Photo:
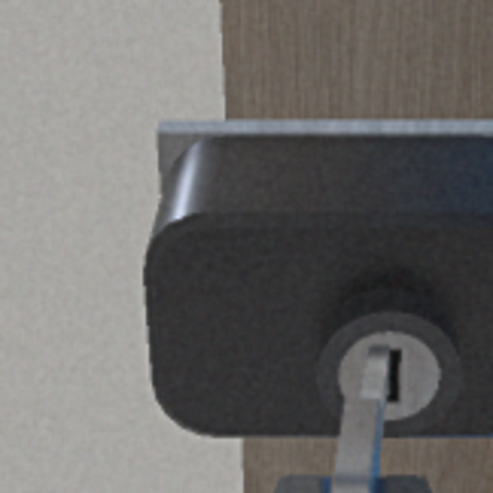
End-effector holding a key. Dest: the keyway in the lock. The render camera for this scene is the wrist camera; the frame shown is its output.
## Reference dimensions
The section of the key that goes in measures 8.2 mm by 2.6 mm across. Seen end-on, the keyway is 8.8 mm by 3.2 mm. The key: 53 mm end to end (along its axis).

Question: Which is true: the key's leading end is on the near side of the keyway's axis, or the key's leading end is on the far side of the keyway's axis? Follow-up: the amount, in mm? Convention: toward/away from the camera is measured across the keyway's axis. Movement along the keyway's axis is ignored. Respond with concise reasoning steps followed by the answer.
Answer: Leading end at (379, 353), keyway at (389, 376)
Gap along the axis ≈ 10.8 mm
Pushed straight in, it lands at (378, 316)
Its miss has a component of 60.9 px to the near side
Scale that way ≈ 6.33 px/mm
Offset = 60.9 / 6.33 = 9.6 mm
Answer: 9.6 mm to the near side
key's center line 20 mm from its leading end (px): (369, 434)
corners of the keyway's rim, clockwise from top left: (377, 349), (401, 349), (400, 403), (377, 403)
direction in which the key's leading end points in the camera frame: [0.08, -0.52, 0.85]
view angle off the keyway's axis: 30 deg
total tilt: 4 deg
